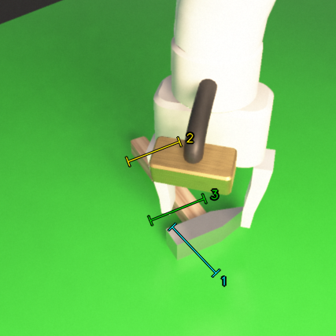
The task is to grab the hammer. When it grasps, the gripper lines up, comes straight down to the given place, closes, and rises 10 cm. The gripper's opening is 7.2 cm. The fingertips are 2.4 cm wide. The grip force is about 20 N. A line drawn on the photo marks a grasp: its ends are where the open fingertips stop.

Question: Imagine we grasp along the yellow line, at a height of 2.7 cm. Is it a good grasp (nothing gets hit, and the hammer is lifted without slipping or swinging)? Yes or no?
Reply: No
